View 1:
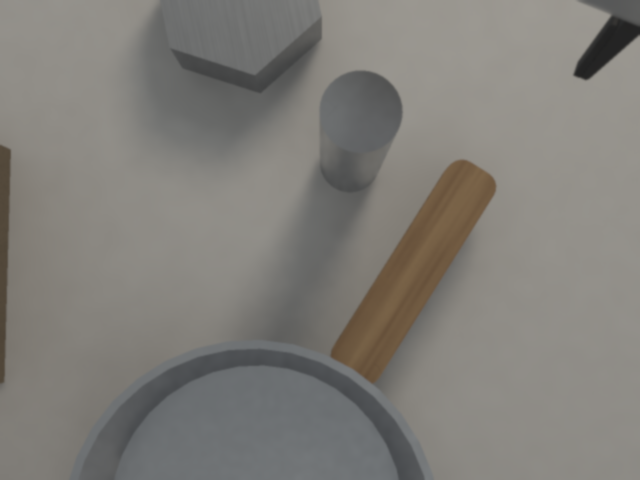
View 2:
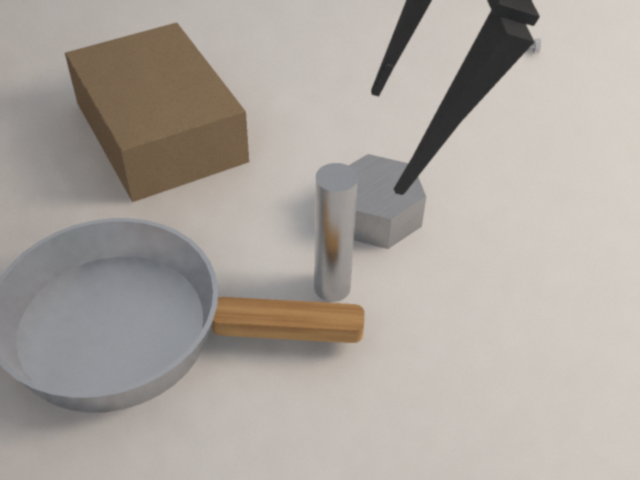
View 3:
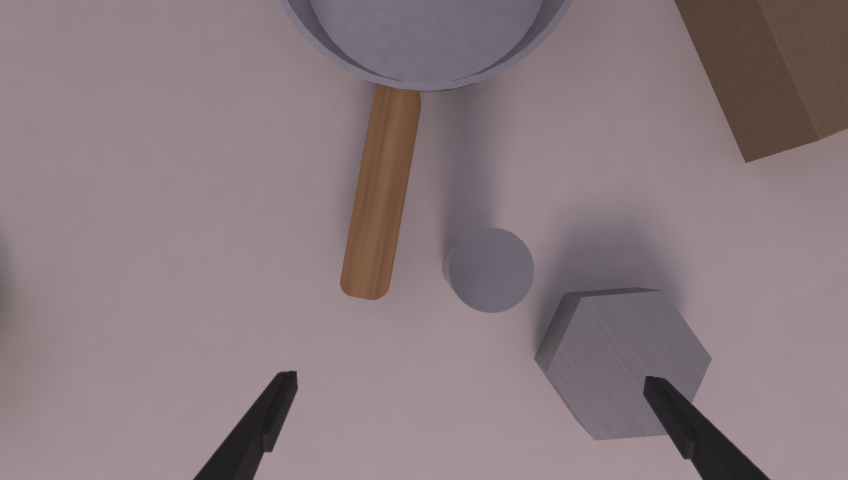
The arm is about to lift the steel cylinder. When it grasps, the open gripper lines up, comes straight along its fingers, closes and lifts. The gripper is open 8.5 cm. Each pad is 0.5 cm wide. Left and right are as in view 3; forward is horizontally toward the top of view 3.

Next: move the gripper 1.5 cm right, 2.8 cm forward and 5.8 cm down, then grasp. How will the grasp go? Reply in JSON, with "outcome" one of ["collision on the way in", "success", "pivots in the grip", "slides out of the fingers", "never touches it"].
{"outcome": "success"}

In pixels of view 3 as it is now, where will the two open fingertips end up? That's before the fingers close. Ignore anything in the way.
(381, 265) and (622, 268)

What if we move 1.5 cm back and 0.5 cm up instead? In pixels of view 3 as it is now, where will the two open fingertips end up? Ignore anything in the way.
(292, 448) and (652, 454)

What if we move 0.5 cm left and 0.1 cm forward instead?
(276, 377) and (622, 382)

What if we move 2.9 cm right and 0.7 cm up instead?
(415, 385) and (781, 391)

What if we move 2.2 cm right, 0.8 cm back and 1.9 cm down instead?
(391, 393) and (696, 398)
